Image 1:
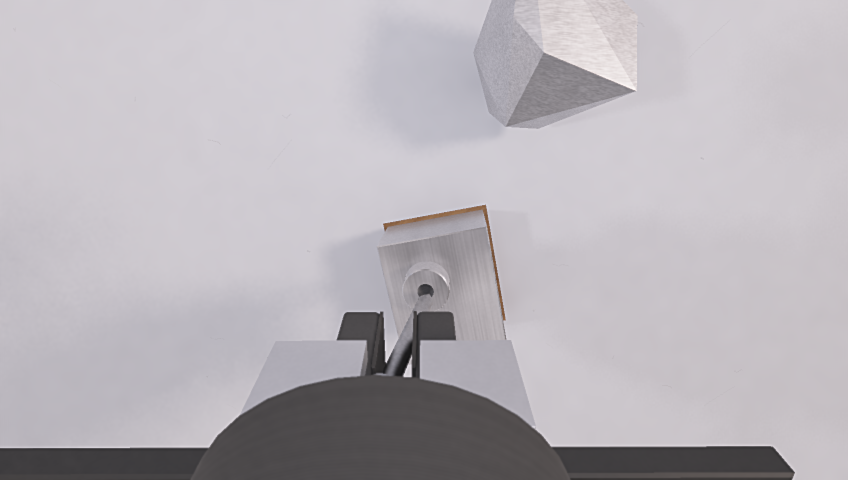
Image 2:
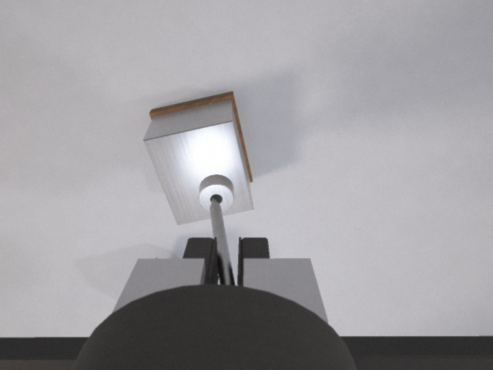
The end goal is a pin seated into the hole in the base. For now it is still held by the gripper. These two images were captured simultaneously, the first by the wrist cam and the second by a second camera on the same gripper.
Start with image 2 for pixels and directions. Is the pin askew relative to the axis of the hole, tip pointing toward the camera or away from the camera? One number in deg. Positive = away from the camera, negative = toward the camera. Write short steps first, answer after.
If it were straight, the pin would be seen about 34° from end-on
It's seen about 36° from end-on
Its tail end leans 36 - 34 = 2° away from the camera, so its tip points toward the camera
Final answer: -2

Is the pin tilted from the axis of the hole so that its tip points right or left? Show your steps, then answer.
Tip at (213,198)
30 mm back along its center line: (221,244)
If it were straight, that would be at (212,243)
The difference has a component of 8.4 px right
At about 2.68 px/mm, that's 8.4 / 2.68 = 3.1 mm
Its tail end leans asin(3.1 / 30) = 6° that way, so its tip points left
Final answer: left

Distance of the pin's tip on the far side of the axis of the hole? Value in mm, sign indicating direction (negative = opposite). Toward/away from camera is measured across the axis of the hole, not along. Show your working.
Image 2: tip at (213,198), hole at (216,199)
Image 1: tip at (428,294), hole at (425,291)
Let g be the gap along the axis, d the offset away from image 2's camera, and s the offset to the right in image 2
s ≈ -1.2 mm
In image 2 it looks -0.5 mm out along the axis: 0.57 g + 0.83 d + 0.01 s = -0.5
In image 1 it looks 0.6 mm out along the axis: 0.38 g - 0.92 d + 0.09 s = 0.6
Solving: g = 0.2 mm, d = -0.7 mm
Final answer: -0.7
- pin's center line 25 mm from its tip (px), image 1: (414,325)
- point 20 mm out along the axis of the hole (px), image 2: (216,227)
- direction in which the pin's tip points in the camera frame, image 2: [-0.17, -0.54, 0.82]
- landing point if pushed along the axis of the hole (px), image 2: (213,198)
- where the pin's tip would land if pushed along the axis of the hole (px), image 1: (428,293)

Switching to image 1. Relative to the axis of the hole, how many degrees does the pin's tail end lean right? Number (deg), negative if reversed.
-6
